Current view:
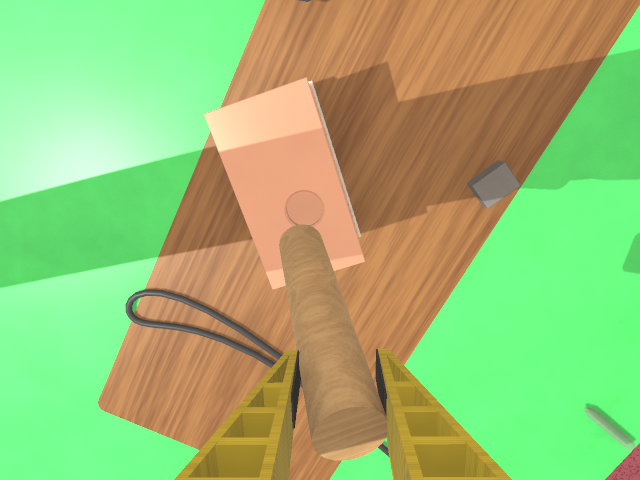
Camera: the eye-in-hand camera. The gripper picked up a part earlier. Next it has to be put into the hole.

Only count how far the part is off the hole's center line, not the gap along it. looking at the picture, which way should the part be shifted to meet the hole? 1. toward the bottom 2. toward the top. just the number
2
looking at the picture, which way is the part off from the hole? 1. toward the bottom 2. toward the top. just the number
1
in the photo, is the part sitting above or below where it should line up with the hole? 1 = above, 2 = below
2
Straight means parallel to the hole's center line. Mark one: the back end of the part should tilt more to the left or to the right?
left
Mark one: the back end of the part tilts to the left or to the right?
right
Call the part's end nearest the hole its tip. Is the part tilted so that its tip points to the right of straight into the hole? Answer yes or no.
no
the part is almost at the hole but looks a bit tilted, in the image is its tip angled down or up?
its tip is angled up.
